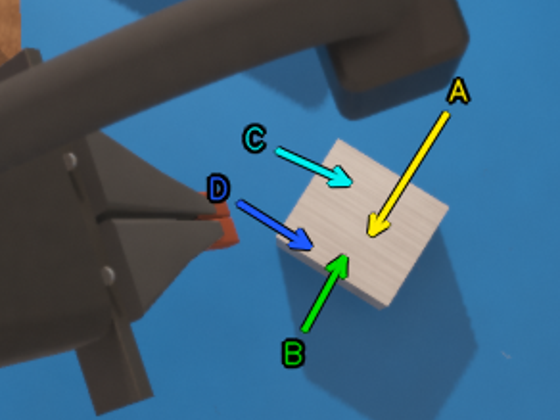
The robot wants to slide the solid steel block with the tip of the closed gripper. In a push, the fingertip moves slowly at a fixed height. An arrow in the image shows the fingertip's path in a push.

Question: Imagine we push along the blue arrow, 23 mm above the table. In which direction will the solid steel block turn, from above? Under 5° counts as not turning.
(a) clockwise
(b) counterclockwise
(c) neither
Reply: b
